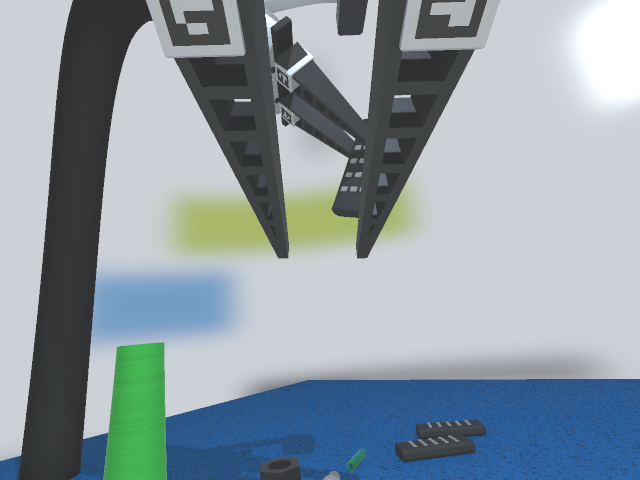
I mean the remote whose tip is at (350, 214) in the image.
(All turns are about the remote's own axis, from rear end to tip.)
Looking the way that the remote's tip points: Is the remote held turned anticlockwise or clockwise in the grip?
Clockwise
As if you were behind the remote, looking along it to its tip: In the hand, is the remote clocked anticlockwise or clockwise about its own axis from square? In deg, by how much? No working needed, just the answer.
Clockwise, 32°
